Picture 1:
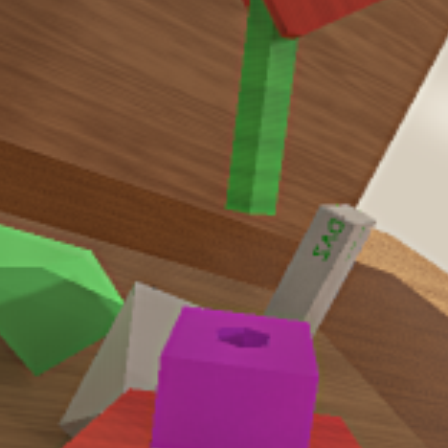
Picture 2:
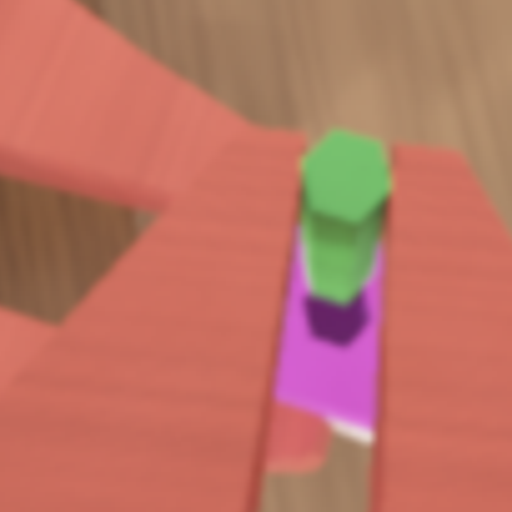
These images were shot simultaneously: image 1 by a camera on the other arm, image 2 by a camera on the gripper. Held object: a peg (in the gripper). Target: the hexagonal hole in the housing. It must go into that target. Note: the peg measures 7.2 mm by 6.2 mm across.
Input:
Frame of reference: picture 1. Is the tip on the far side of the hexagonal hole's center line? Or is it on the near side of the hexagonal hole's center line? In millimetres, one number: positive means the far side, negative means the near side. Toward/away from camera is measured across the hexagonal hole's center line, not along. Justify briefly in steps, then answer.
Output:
Tip at x=250, y=209, hexagonal hole at x=242, y=336
Gap along the axis ≈ 17.3 mm
Pushed straight in, it lands at x=234, y=337
Its miss has a component of 1.7 px to the near side
Scale that way ≈ 2.6 px/mm
Offset = 1.7 / 2.6 = 0.7 mm
Answer: -0.7
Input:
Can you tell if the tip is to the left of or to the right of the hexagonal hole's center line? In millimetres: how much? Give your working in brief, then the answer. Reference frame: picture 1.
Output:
Tip at x=250, y=209, hexagonal hole at x=242, y=336
Gap along the axis ≈ 17.3 mm
Pushed straight in, it lands at x=234, y=337
Its miss has a component of 8.4 px left
Scale that way ≈ 7.48 px/mm
Offset = 8.4 / 7.48 = 1.1 mm
Answer: 1.1 mm left
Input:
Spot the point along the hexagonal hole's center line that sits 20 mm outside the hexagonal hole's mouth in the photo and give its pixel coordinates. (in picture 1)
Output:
x=261, y=189
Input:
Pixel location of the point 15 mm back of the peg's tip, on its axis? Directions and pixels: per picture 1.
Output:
x=265, y=90
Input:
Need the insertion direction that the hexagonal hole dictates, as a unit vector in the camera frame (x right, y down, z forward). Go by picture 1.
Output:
[-0.12, 0.97, 0.20]
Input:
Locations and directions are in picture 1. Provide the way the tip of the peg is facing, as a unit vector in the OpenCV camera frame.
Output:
[-0.12, 0.97, 0.20]
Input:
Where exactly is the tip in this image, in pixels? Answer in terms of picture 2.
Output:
x=337, y=265
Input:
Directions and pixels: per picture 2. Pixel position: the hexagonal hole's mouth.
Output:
x=337, y=309
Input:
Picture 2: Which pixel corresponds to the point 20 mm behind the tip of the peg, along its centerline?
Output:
x=342, y=214
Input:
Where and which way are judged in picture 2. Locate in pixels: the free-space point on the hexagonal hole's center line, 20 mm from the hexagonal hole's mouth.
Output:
x=341, y=273
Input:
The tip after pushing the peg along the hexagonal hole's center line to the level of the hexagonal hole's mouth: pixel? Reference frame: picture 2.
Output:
x=334, y=297
